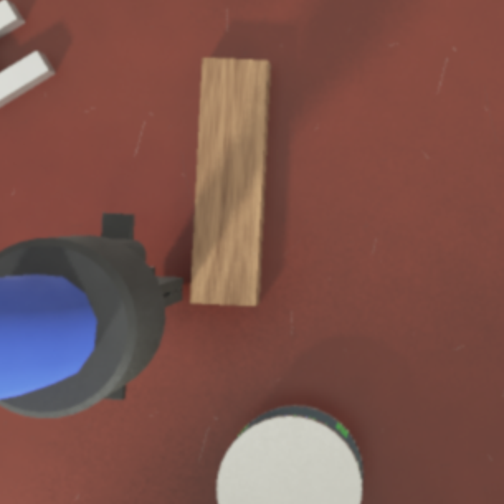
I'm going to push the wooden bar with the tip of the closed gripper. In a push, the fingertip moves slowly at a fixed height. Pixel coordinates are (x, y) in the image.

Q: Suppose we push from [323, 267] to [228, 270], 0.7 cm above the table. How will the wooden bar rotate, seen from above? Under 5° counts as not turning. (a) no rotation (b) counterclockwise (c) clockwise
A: c

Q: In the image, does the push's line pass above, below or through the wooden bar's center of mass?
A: Below it

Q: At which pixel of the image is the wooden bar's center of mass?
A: [231, 182]
